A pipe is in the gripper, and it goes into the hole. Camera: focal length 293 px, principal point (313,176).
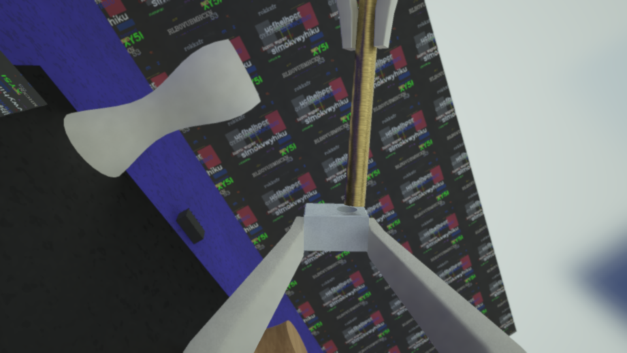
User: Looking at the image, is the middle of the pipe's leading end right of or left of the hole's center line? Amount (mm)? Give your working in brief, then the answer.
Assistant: Leading end at (354,205), hole at (346,209)
Gap along the axis ≈ 4.3 mm
Pushed straight in, it lands at (353,213)
Its miss has a component of 7.2 px right
Scale that way ≈ 1.96 px/mm
Offset = 7.2 / 1.96 = 3.7 mm
So: 3.7 mm right
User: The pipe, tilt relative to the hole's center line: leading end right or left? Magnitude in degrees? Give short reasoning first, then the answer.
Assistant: Leading end at (354,205)
50 mm back along its center line: (361,104)
If it were straight, that would be at (358,102)
The difference has a component of 3.8 px right
At about 2.11 px/mm, that's 3.8 / 2.11 = 1.8 mm
Its back end leans asin(1.8 / 50) = 2° that way, so its leading end points left
So: 2 degrees left
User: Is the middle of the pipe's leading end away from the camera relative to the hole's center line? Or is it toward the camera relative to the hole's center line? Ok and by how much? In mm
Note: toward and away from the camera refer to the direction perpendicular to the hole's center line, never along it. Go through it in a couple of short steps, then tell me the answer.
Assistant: Leading end at (354,205), hole at (346,209)
Gap along the axis ≈ 4.3 mm
Pushed straight in, it lands at (353,213)
Its miss has a component of 4.2 px toward the camera
Scale that way ≈ 0.6 px/mm
Offset = 4.2 / 0.6 = 7.0 mm
So: 7.0 mm toward
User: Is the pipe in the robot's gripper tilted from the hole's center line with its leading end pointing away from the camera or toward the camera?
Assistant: toward
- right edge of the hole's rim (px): (357,209)
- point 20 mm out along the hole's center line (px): (348,171)
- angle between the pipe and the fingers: 17 degrees
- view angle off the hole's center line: 72 degrees
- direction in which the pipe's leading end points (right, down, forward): [-0.07, 1.00, 0.03]
